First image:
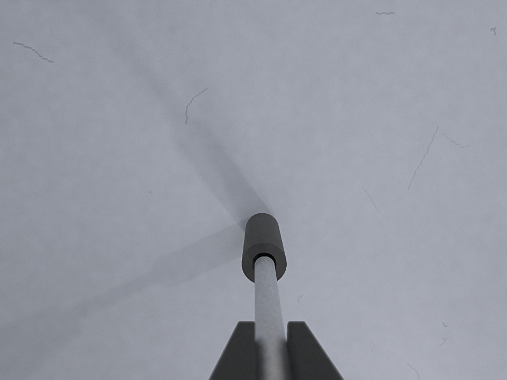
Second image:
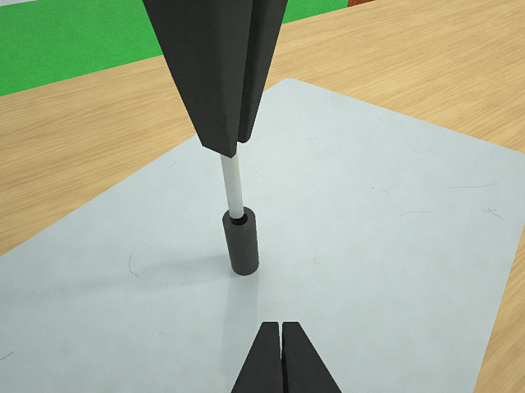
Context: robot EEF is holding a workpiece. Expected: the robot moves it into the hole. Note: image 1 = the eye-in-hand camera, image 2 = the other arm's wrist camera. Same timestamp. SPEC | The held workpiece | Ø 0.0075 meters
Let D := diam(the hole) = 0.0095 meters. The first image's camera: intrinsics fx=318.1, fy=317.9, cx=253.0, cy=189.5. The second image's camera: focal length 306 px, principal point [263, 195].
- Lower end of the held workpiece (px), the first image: [264, 265]
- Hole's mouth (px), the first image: [264, 264]
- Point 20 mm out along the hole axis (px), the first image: [265, 289]
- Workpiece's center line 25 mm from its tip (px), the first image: [267, 301]
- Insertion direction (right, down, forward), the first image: [0.01, -0.18, 0.98]
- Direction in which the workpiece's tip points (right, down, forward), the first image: [0.00, -0.19, 0.98]
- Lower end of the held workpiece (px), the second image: [236, 213]
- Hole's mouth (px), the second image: [238, 218]
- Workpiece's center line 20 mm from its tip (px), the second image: [233, 185]
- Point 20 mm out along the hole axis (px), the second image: [235, 192]
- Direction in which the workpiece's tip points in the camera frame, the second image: [0.02, 0.69, 0.72]
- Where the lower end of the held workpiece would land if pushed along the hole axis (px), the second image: [237, 217]
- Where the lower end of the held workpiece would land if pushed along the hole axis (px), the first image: [264, 261]
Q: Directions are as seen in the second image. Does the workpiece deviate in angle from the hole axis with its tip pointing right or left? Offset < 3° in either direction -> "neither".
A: neither
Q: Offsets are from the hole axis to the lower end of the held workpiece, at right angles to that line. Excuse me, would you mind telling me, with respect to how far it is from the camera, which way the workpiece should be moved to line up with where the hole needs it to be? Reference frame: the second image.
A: Nearer the camera
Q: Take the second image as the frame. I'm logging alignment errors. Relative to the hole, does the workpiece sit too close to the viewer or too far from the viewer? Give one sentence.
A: It sits too far from the viewer.
